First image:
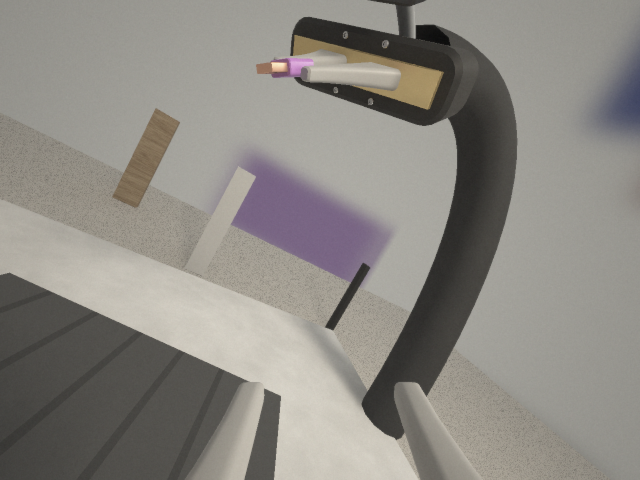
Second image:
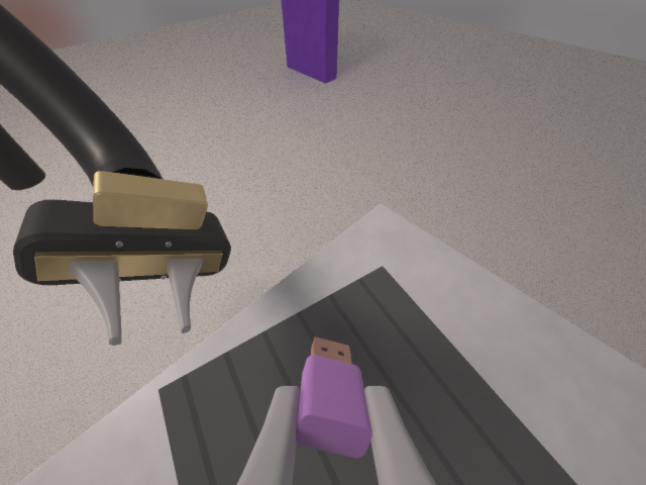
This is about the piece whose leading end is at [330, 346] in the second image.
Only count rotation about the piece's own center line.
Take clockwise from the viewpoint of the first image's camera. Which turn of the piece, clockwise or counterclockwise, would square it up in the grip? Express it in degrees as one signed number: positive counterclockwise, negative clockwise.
-16
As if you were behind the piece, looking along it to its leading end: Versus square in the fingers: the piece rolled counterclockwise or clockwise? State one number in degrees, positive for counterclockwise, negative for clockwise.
-16
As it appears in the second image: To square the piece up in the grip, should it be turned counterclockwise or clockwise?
counterclockwise
